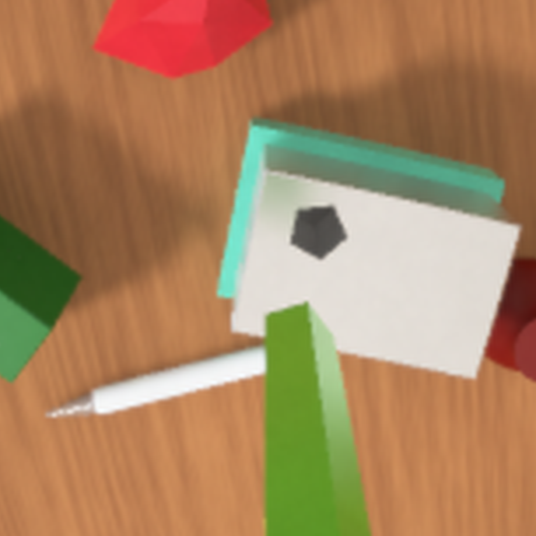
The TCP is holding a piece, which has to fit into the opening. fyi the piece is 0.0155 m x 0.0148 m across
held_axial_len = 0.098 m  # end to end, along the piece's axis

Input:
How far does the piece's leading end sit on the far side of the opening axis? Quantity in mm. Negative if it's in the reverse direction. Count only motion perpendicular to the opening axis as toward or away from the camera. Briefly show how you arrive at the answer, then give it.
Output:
Tip at [295, 335], opening at [318, 231]
Gap along the axis ≈ 66.3 mm
Pushed straight in, it lands at [287, 250]
Its miss has a component of 14.4 px farther from the camera
Scale that way ≈ 3.5 px/mm
Offset = 14.4 / 3.5 = 4.1 mm
Final answer: 4.1
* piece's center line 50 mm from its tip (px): [304, 443]
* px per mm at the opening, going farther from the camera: 3.5
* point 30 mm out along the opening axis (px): [324, 261]
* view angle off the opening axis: 15°
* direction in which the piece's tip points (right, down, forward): [0.00, -0.43, 0.90]
